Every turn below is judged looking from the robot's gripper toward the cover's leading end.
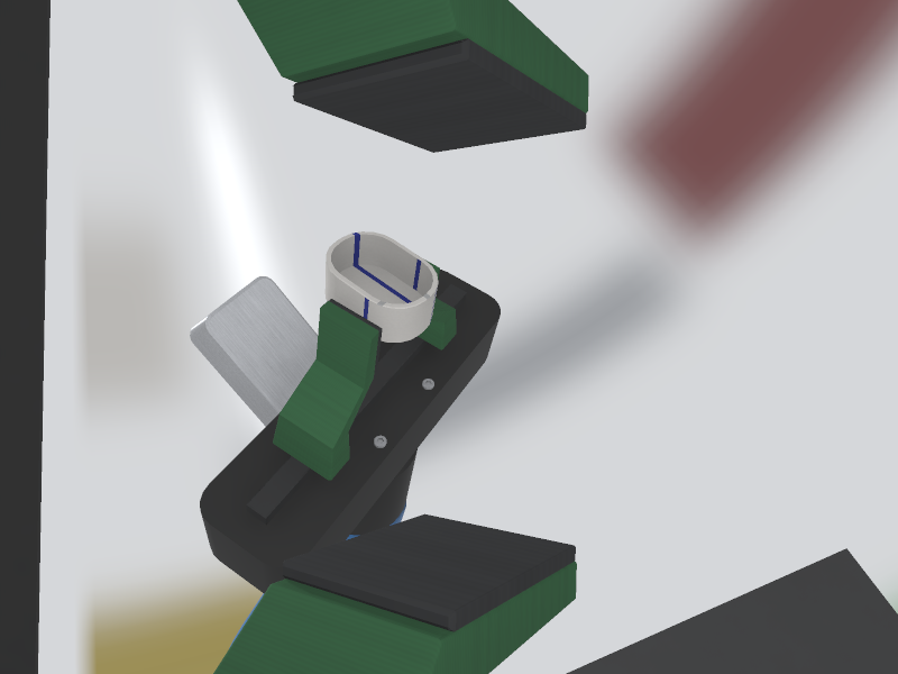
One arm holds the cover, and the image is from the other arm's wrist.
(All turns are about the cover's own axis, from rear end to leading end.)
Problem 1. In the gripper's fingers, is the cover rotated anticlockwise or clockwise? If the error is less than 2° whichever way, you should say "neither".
Anticlockwise
